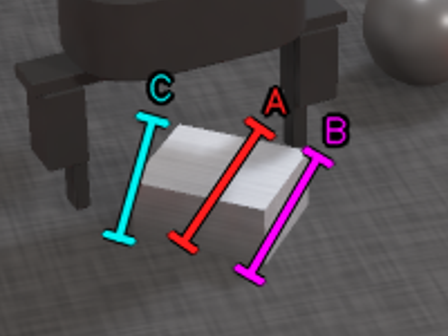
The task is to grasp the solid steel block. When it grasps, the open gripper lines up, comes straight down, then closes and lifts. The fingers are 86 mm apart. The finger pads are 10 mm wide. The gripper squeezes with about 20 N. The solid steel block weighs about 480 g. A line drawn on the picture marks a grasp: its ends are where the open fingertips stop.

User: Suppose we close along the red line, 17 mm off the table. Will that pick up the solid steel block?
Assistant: Yes.
